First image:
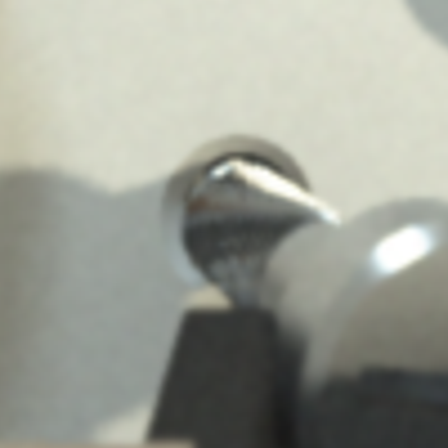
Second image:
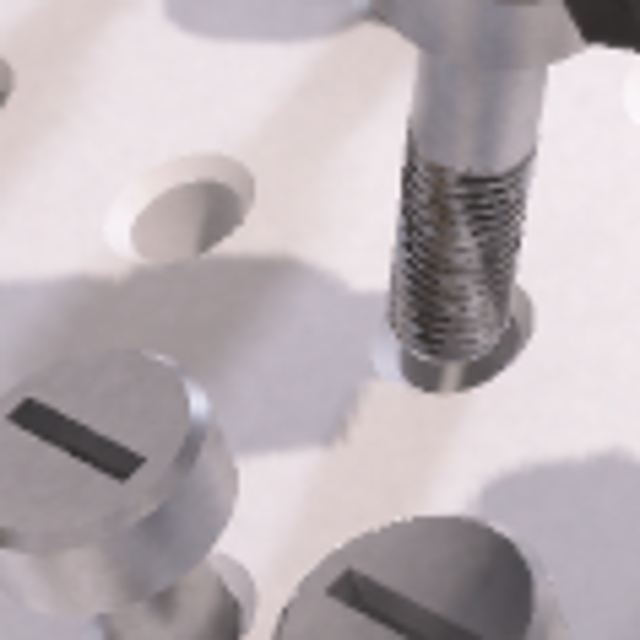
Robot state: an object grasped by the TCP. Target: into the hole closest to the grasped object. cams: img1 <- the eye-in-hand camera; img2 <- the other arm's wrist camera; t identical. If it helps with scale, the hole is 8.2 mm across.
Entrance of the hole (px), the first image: (237, 216)
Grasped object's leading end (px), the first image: (235, 222)
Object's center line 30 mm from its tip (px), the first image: (383, 338)
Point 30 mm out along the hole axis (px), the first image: (164, 356)
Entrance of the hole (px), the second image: (453, 332)
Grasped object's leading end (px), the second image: (447, 317)
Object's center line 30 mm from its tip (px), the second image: (489, 13)
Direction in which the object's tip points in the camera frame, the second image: [-0.14, 0.66, 0.74]
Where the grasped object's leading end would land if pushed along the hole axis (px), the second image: (453, 332)
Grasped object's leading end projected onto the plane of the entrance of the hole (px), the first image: (237, 217)
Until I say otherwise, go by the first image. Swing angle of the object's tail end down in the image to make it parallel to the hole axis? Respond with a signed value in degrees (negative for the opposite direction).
+1.3
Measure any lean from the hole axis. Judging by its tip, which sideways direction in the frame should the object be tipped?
Right
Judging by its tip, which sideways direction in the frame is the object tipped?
Left
